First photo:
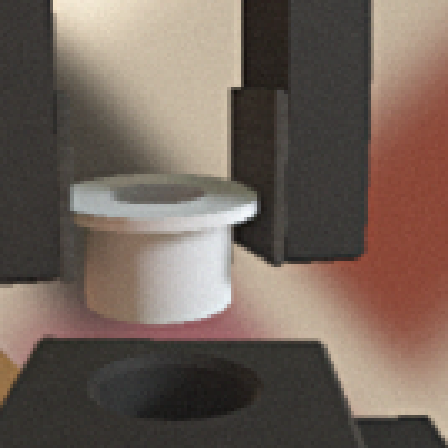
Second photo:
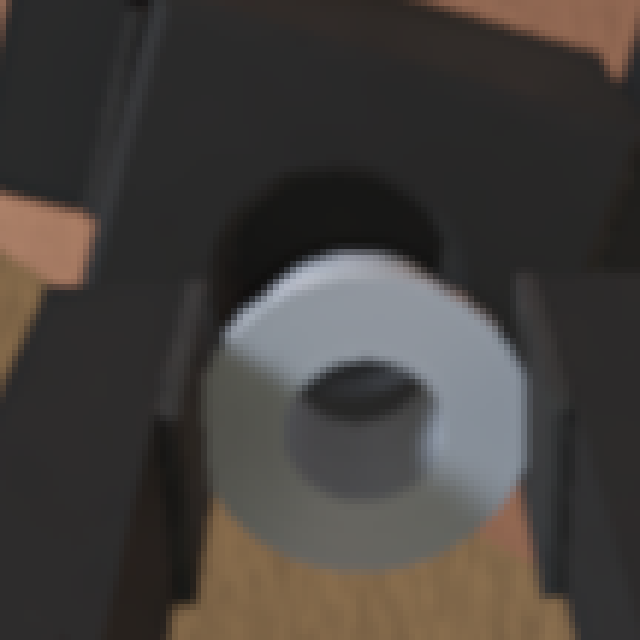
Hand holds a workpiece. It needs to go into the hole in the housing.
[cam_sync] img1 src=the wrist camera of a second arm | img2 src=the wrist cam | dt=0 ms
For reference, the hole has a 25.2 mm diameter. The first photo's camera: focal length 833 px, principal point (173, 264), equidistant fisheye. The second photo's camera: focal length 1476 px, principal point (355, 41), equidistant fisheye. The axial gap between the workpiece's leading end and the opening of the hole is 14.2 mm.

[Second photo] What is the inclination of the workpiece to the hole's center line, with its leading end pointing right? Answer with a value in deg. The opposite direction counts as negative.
-2
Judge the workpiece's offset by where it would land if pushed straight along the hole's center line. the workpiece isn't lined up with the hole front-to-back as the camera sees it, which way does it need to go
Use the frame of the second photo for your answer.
forward, toward the camera
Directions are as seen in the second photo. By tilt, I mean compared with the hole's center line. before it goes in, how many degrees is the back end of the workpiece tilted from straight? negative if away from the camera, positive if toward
+3°
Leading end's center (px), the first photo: (158, 297)
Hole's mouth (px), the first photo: (174, 383)
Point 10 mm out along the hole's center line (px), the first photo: (174, 325)
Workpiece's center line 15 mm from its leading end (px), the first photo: (156, 204)
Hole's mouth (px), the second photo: (337, 284)
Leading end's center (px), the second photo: (358, 358)
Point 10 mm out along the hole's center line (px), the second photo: (337, 324)
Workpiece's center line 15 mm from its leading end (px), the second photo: (363, 423)
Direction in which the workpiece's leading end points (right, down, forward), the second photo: [-0.03, -0.21, 0.98]
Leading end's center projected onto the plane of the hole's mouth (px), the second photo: (357, 299)
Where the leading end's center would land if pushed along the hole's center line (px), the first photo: (159, 380)
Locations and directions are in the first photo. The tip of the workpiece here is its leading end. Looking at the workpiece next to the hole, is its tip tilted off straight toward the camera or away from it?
Its tip is tilted off away from the camera.
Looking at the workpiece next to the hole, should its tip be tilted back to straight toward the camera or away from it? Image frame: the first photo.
Its tip should be tilted back toward the camera.
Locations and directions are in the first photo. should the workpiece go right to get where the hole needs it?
yes
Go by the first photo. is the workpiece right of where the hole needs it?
no
